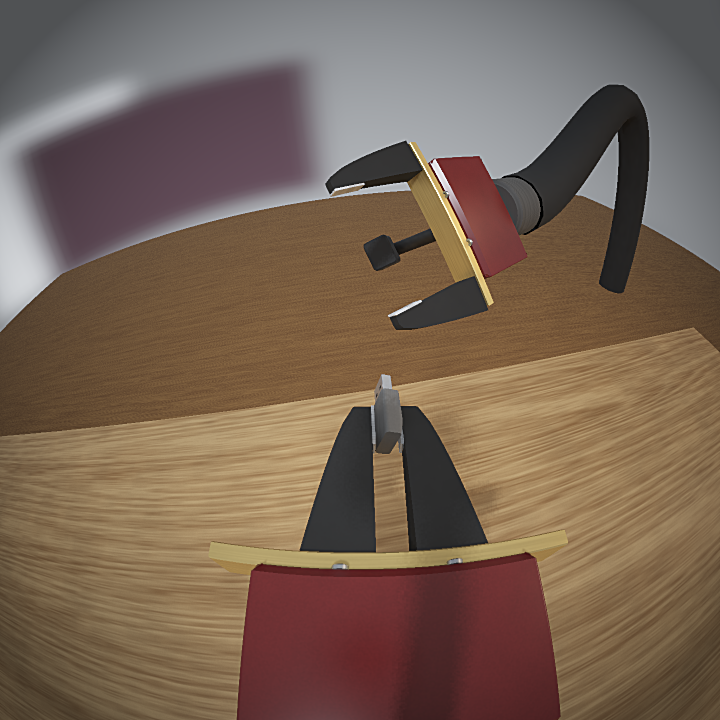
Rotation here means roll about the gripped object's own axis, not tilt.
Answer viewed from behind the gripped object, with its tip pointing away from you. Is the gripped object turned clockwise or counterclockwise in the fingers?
clockwise
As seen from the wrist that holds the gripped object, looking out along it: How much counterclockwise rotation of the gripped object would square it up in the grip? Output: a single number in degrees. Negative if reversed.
15.0
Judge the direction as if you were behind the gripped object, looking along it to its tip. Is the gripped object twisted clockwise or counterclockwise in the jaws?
clockwise
